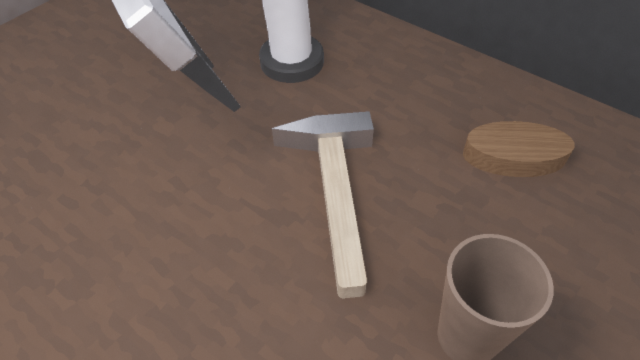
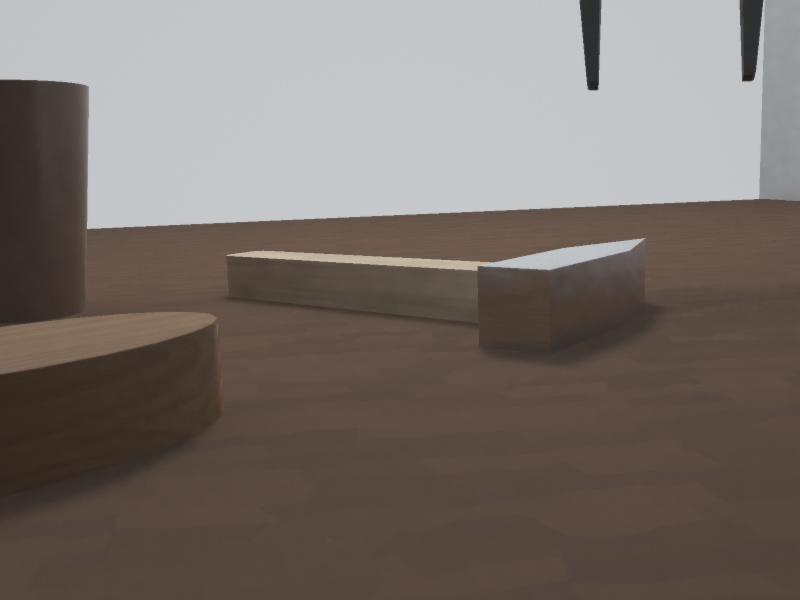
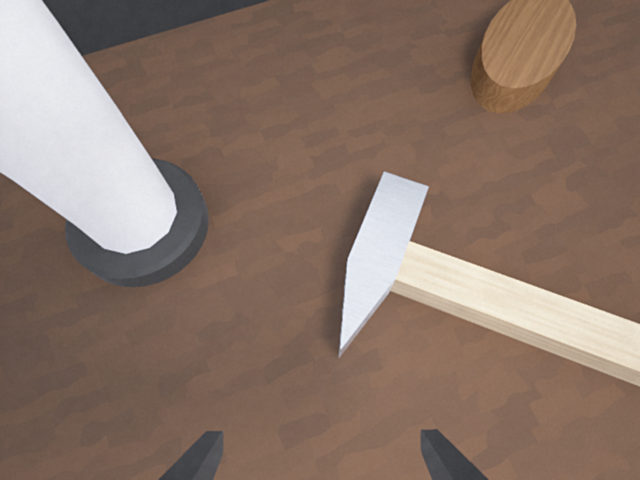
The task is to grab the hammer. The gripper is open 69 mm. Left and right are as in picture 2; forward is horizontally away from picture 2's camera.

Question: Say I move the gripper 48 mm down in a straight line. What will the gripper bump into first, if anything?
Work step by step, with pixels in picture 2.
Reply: Path of the gripper's tip: [668, 82] to [667, 179]
Height above the table: 104 mm to 56 mm
Nothing is in the way.
Answer: Nothing
